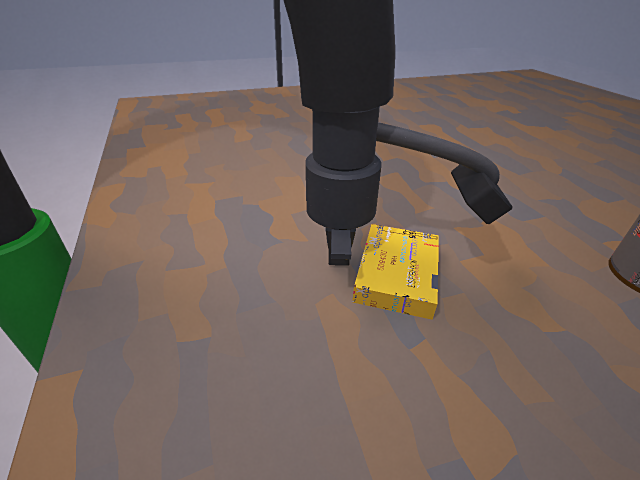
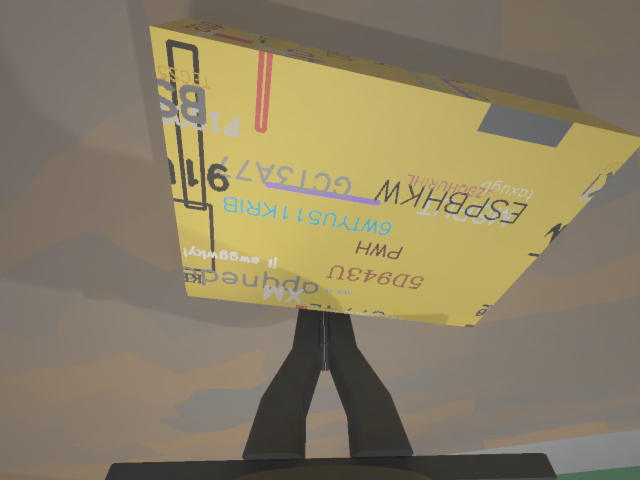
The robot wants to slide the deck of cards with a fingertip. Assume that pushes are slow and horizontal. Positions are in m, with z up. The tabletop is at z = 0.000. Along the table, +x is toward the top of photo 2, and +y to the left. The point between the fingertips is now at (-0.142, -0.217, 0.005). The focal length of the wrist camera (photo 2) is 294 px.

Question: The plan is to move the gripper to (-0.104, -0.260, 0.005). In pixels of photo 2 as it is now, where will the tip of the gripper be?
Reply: (450, 250)

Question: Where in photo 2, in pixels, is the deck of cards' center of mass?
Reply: (366, 211)

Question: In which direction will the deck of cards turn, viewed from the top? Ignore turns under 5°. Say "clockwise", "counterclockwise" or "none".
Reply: counterclockwise

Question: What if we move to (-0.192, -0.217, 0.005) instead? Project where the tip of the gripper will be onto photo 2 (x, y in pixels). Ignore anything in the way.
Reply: (322, 373)
